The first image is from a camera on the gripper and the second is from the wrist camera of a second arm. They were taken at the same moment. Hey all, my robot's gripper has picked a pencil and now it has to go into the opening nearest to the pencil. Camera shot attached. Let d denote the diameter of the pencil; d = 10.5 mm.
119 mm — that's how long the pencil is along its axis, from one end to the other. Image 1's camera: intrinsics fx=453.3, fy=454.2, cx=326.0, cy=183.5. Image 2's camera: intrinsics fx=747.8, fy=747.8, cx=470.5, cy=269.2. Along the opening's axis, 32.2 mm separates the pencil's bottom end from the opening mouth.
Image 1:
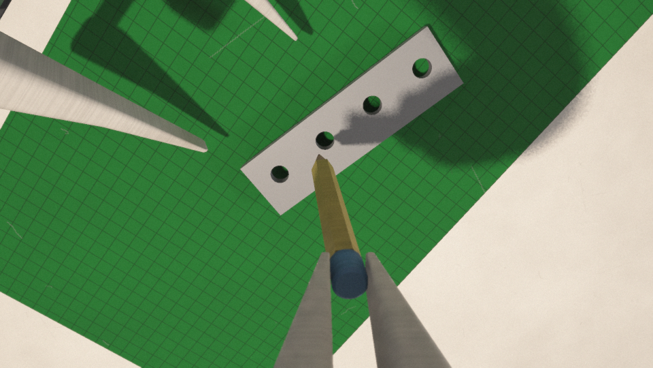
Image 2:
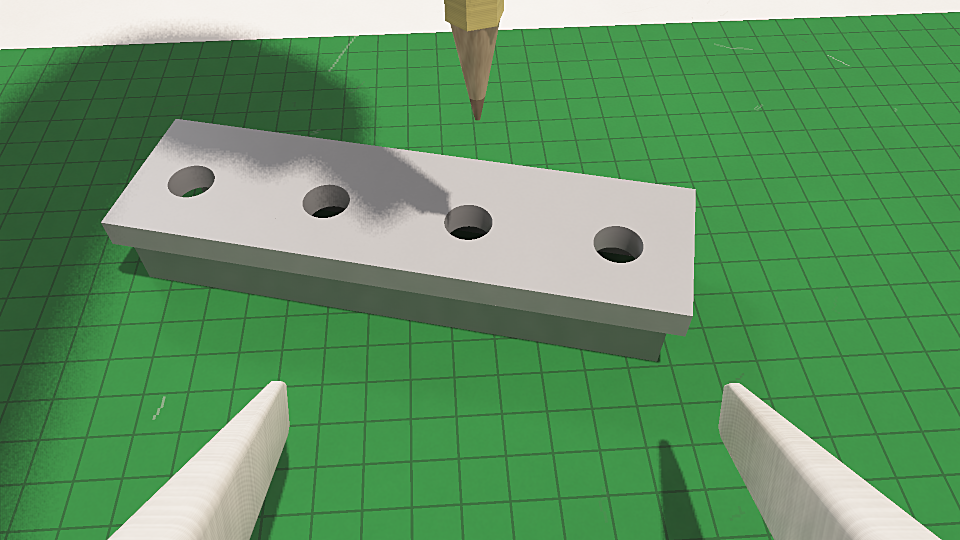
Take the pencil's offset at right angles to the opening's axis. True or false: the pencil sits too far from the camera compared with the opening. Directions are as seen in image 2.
False
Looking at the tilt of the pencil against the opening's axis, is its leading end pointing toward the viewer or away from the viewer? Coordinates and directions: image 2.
Toward
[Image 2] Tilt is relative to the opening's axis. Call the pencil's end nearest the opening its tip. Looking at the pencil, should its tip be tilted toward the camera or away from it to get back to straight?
away
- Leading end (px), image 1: (319, 155)
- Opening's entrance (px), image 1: (324, 140)
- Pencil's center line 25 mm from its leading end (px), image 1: (322, 171)
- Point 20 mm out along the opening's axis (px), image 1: (325, 149)
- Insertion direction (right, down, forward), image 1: [-0.03, -0.34, 0.94]
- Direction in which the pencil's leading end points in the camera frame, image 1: [-0.09, -0.36, 0.93]
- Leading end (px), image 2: (477, 119)
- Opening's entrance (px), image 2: (468, 222)
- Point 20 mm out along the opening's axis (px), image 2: (467, 155)
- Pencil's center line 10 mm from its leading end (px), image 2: (476, 73)
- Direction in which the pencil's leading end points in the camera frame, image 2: [0.03, 0.69, 0.73]
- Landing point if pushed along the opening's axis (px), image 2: (477, 232)
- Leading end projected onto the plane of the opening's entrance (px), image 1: (318, 139)
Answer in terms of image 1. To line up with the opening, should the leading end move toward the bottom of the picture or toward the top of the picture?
Down
